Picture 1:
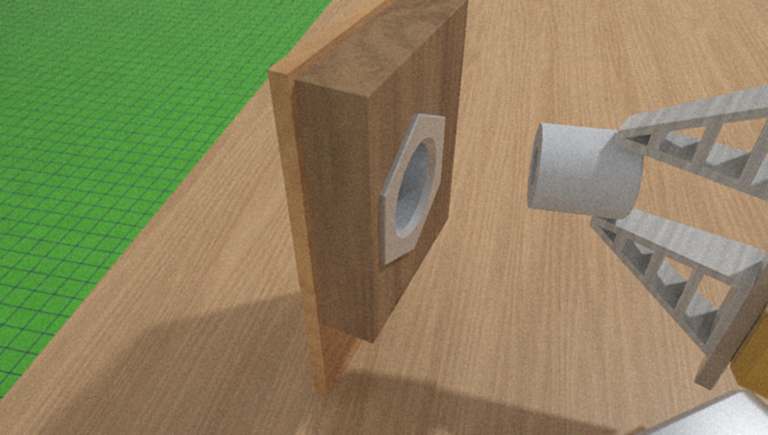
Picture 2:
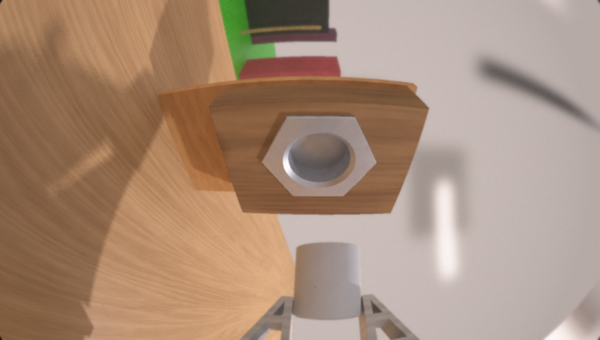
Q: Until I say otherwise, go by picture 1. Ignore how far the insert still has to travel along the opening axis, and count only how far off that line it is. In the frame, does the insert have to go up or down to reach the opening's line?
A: It has to go down in the frame.
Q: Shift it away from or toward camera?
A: Toward
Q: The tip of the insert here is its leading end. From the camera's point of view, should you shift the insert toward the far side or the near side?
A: The near side
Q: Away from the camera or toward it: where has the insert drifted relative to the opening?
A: Away from it
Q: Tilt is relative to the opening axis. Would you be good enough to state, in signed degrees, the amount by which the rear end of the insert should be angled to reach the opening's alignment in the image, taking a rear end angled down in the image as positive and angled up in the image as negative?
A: +9°
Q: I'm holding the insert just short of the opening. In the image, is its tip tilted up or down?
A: Down
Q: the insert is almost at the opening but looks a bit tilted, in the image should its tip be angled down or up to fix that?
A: its tip should be angled up.
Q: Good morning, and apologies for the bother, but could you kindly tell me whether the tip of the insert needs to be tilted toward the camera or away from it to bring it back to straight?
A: Away
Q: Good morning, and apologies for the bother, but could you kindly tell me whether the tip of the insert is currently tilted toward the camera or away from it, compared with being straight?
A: Toward
